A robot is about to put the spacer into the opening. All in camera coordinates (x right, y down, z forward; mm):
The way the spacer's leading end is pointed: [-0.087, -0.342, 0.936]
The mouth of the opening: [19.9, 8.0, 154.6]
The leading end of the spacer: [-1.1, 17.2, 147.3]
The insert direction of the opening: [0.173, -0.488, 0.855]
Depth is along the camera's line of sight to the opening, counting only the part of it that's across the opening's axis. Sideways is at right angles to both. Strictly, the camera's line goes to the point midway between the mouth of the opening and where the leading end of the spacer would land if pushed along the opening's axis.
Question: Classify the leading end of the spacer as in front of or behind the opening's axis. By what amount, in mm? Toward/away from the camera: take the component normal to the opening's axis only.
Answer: behind, 6.9 mm
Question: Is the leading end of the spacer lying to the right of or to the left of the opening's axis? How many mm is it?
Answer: left, 18.0 mm
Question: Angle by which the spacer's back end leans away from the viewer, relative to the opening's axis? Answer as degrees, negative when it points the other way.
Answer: -12
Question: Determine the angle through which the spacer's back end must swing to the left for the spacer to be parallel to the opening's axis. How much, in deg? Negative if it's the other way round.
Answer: 13
